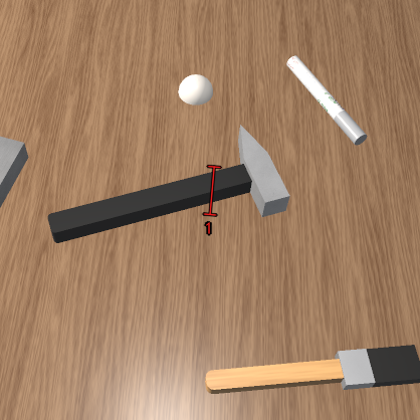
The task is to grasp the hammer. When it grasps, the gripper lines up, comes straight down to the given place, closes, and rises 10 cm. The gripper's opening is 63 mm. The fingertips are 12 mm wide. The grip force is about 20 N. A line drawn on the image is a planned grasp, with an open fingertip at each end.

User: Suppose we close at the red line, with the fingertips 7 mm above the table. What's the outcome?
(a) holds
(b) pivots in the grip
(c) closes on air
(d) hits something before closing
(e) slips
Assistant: b
